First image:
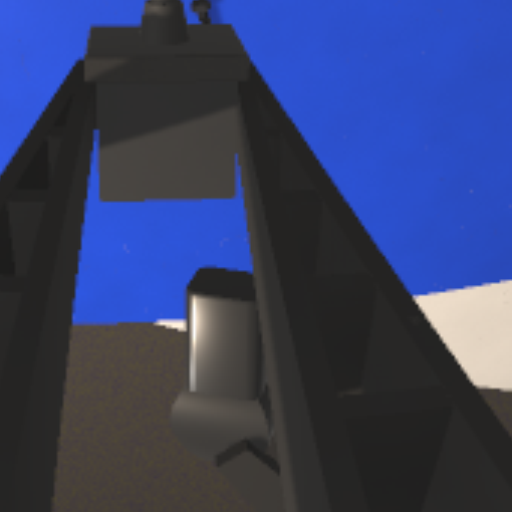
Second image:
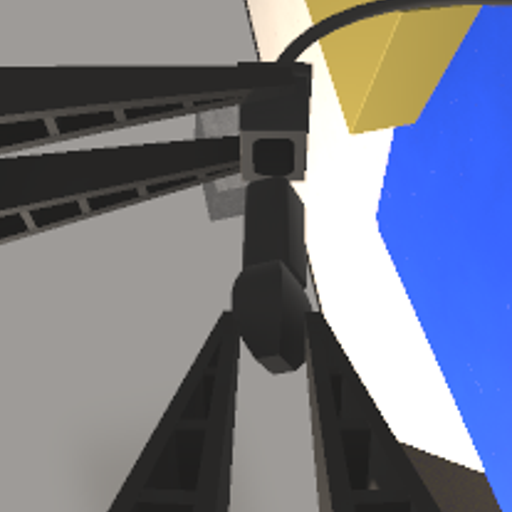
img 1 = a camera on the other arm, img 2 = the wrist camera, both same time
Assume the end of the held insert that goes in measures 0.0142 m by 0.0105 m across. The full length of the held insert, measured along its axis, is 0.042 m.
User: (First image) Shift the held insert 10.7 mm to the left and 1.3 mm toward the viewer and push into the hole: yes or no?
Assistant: No. Turn the held insert 23° clockwise, as seen from its back end. Then make that move, and push it straight in.

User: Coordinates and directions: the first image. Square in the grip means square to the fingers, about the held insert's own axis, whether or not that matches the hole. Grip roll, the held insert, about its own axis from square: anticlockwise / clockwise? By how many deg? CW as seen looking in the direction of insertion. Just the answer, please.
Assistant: Anticlockwise, 23°
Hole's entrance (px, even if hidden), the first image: (165, 179)
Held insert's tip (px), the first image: (229, 283)
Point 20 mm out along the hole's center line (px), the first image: (166, 283)
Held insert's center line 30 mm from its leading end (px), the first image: (227, 412)
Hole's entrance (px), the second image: (273, 157)
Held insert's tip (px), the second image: (275, 195)
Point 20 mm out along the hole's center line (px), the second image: (273, 220)
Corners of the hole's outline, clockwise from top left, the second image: (252, 138), (295, 138), (294, 175), (253, 175)
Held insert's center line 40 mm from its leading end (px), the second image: (275, 358)
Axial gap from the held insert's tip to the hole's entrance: 20.8 mm
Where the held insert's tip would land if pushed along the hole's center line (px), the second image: (275, 128)
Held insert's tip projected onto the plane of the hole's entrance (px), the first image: (230, 176)
